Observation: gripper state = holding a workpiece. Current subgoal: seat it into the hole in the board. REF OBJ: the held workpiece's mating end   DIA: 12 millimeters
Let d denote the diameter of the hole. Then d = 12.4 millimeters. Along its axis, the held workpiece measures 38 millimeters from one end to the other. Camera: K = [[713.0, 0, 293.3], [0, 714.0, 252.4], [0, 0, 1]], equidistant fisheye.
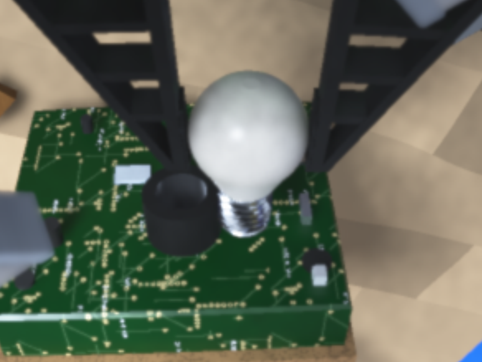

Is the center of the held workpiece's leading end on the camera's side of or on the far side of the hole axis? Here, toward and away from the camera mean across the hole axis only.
Camera's side
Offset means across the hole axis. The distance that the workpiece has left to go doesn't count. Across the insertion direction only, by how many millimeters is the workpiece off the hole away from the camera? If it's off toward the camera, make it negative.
-11.9 mm
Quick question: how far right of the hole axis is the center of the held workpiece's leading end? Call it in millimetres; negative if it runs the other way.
+14.6
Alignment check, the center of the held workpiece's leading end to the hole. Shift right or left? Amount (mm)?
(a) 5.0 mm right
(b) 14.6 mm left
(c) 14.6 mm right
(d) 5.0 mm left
b
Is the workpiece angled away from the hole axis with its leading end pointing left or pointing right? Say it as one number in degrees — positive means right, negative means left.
-1
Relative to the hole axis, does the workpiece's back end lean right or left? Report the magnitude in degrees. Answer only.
1° right
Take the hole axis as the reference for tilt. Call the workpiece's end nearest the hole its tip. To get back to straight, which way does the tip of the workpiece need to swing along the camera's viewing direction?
Toward the camera
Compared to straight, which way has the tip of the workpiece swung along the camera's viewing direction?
Away from the camera
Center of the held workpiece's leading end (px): [244, 218]
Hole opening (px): [181, 191]
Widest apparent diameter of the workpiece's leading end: 50 px
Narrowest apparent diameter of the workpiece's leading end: 38 px
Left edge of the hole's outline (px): [155, 192]
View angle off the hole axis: 45°
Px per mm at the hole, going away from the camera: 3.0
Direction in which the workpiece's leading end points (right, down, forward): [-0.08, 0.62, 0.78]
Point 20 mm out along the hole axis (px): [176, 127]
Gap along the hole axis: 2.9 mm
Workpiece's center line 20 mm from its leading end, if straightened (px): [245, 152]
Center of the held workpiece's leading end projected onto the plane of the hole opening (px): [244, 226]
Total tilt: 2°
